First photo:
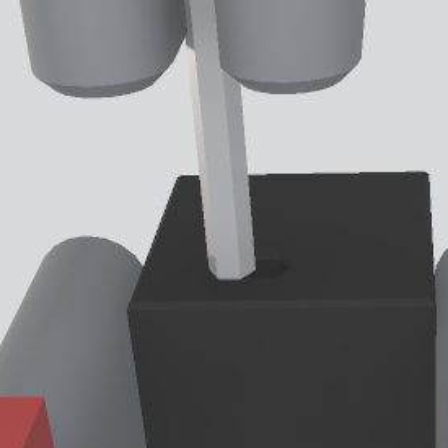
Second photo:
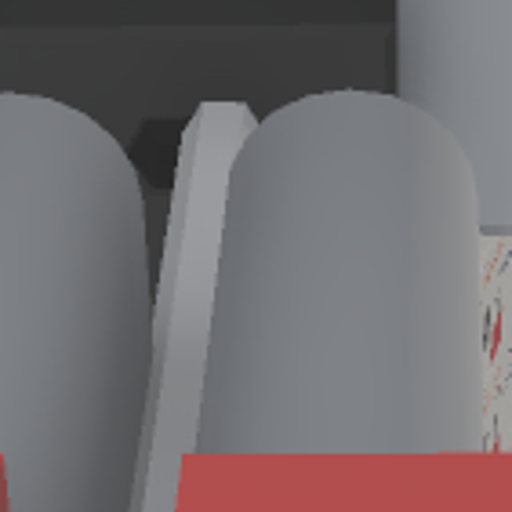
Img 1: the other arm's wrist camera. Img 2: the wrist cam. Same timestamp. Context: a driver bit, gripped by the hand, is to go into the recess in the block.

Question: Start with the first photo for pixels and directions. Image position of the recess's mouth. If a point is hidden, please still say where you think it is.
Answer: (264, 266)
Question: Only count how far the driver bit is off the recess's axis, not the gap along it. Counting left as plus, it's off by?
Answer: 2.8 mm
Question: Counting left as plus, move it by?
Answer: -2.8 mm
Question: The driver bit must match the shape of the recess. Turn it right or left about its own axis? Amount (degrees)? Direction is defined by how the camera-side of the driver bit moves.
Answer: 2° right
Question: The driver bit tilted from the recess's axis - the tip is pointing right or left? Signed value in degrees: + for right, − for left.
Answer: 0
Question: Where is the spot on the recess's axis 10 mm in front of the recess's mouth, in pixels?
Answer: (256, 159)
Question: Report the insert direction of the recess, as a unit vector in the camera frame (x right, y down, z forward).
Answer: [0.03, 0.84, 0.54]
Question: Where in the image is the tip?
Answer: (232, 271)
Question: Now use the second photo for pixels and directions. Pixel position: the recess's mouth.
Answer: (172, 156)
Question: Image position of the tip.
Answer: (224, 132)
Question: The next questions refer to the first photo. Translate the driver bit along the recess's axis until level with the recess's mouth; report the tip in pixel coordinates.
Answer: (232, 274)
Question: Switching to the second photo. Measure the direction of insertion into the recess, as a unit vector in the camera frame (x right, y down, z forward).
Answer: [0.03, -0.57, 0.82]
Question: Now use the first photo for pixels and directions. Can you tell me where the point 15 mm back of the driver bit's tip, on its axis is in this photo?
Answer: (217, 105)
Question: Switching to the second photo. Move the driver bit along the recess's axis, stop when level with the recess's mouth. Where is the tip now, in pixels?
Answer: (224, 129)
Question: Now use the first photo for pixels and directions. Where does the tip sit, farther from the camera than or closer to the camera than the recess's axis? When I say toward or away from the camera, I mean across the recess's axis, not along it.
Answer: closer
